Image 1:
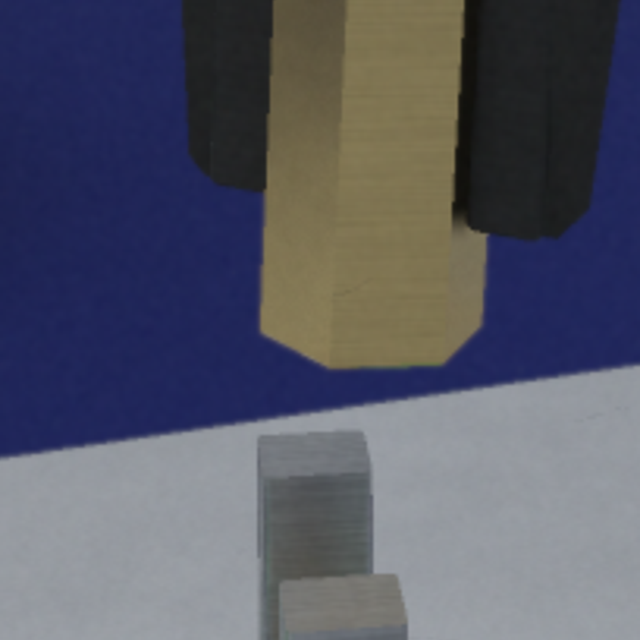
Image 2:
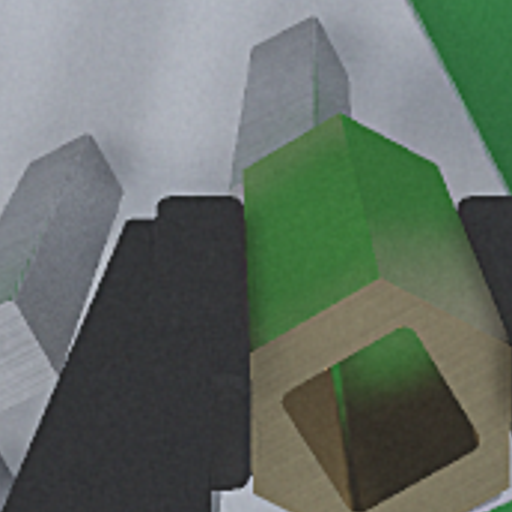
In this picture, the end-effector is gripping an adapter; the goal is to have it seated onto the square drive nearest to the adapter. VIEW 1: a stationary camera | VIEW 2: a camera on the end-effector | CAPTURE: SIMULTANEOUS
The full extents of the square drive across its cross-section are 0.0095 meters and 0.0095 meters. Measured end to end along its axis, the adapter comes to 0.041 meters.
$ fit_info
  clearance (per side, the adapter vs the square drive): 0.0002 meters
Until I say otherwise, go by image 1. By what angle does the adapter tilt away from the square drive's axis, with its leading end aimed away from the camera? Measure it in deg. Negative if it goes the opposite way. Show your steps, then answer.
If it were straight, the adapter would be seen about 69° from end-on
It's seen about 68° from end-on
Its rear end leans 69 - 68 = 1° nearer to the camera, so its leading end points further from the camera
Answer: +1
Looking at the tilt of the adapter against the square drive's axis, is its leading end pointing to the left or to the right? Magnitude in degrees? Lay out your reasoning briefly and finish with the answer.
Leading end at (371, 331)
20 mm back along its center line: (382, 114)
If it were straight, that would be at (371, 112)
The difference has a component of 11.5 px to the right
At about 11.71 px/mm, that's 11.5 / 11.71 = 1.0 mm
Its rear end leans asin(1.0 / 20) = 3° that way, so its leading end points to the left
Answer: 3 degrees left
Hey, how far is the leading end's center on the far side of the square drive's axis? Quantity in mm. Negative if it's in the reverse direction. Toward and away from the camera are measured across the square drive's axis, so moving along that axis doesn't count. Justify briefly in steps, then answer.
Image 1: leading end at (371, 331), square drive at (314, 453)
Image 2: leading end at (340, 220), square drive at (293, 212)
Let g be the gap along the axis, d the offset away from image 1's camera, and s the offset to the right in image 1
s ≈ 5.1 mm
In image 1 it looks 10.5 mm out along the axis: 0.92 g + 0.39 d = 10.5
In image 2 it looks 0.5 mm out along the axis: 0.31 g - 0.86 d - 0.41 s = 0.5
Solving: g = 11.0 mm, d = 1.0 mm
Answer: +1.0
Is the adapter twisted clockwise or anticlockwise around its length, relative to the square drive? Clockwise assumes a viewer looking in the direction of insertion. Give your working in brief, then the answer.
Across its leading end, its midline runs from (266, 333) to (474, 328)
Matched to the square drive, that would run from (266, 331) to (475, 330)
So it's rolled about 3° anticlockwise
Answer: anticlockwise
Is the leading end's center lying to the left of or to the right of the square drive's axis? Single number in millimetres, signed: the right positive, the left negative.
+5.1
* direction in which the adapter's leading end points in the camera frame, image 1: [-0.09, 0.96, 0.27]
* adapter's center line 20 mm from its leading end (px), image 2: (357, 303)
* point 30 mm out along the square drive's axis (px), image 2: (287, 334)
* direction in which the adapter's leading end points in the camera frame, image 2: [0.00, -0.24, 0.97]
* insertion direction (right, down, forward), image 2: [0.05, -0.24, 0.97]
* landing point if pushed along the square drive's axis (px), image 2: (339, 182)
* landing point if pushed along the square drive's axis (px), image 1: (372, 447)
